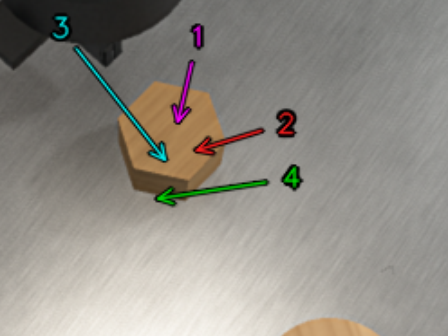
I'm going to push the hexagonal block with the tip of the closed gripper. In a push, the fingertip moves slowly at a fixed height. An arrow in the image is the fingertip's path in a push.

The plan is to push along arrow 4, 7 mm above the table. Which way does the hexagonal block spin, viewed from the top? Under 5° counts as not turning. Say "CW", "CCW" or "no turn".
CW

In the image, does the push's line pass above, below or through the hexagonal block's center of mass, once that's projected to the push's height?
Below it

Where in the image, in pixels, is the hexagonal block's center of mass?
[170, 142]

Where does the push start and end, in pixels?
From [266, 182] to [158, 198]
